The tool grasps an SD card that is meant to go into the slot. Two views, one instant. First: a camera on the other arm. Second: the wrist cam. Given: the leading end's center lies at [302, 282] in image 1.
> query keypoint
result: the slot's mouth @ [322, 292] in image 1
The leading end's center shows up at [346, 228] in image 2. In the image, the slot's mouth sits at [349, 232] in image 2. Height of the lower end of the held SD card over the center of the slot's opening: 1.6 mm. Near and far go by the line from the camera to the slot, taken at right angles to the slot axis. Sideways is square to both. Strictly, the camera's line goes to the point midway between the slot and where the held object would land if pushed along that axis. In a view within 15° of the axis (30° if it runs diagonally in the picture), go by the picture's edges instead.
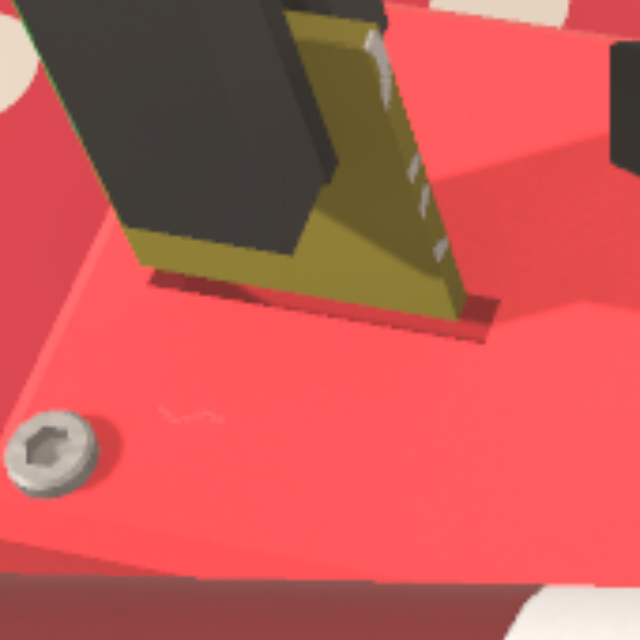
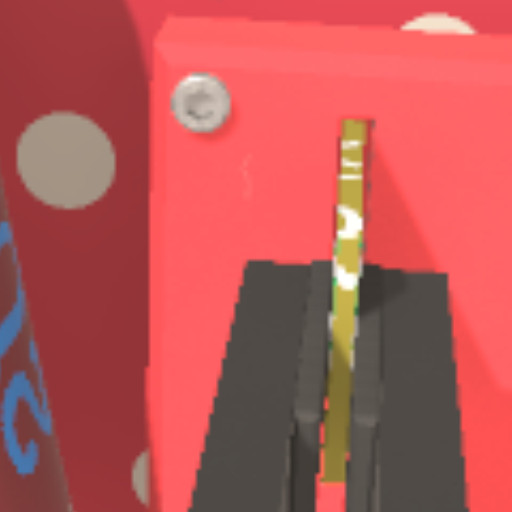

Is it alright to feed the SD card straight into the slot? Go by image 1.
No. Shift the SD card 1 mm right. Then push it straight in.
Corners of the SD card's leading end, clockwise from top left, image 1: [152, 243], [467, 297], [458, 323], [140, 267]
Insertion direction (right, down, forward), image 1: [0.08, 0.66, 0.75]
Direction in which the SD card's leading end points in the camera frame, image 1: [0.08, 0.66, 0.75]
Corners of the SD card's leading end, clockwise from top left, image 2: [343, 119], [364, 120], [349, 332], [330, 331]
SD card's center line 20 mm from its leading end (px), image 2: [343, 307]
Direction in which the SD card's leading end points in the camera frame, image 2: [0.05, -0.33, 0.94]
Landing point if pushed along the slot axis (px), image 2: [346, 223]
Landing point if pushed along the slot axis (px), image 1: [307, 294]
